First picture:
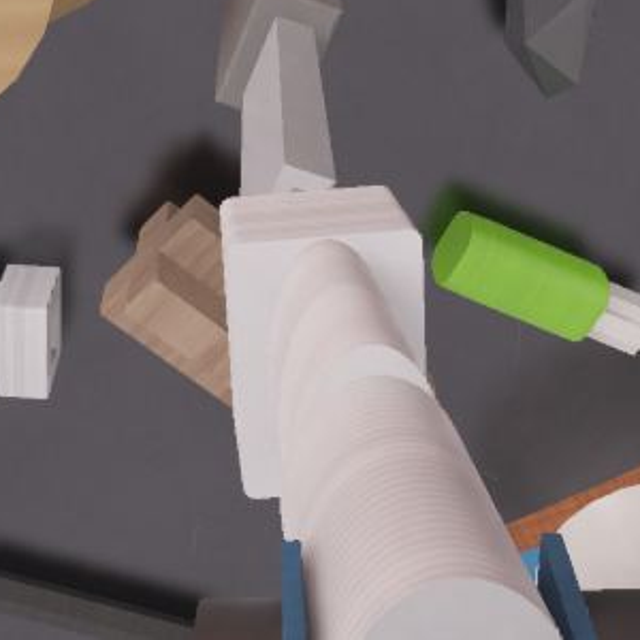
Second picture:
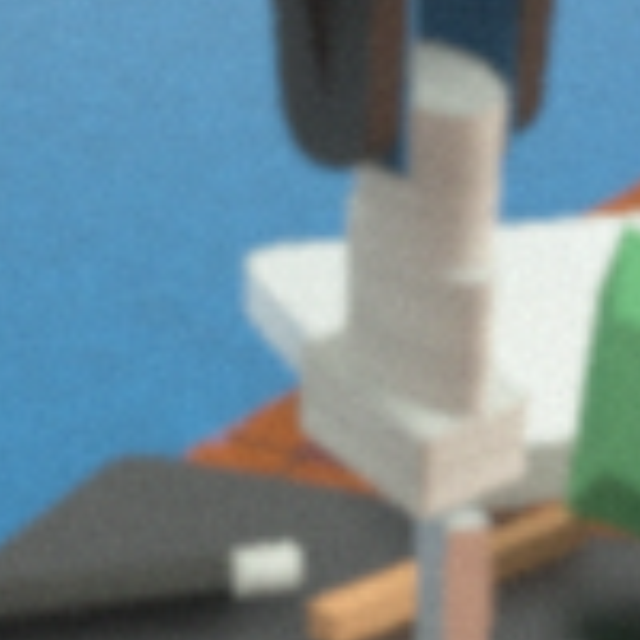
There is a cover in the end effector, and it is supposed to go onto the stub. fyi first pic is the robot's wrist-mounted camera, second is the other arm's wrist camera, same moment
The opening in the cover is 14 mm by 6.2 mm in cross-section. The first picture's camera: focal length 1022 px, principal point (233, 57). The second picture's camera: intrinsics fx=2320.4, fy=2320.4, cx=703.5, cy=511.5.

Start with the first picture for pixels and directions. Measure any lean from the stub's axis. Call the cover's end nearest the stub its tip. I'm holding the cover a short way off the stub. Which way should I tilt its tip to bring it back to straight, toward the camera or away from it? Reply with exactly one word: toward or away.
toward
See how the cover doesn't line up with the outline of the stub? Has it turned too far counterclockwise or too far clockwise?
counterclockwise
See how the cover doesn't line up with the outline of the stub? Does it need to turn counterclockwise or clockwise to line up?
clockwise
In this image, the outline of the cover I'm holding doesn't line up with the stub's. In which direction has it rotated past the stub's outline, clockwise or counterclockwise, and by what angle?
Counterclockwise, 23.7°.
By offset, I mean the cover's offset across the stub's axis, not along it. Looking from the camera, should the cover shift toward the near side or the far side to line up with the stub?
Near side
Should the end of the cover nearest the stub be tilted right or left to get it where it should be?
right
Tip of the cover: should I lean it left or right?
Right.
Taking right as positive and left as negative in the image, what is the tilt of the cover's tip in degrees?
-6.1°
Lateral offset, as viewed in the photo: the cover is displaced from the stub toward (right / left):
Right
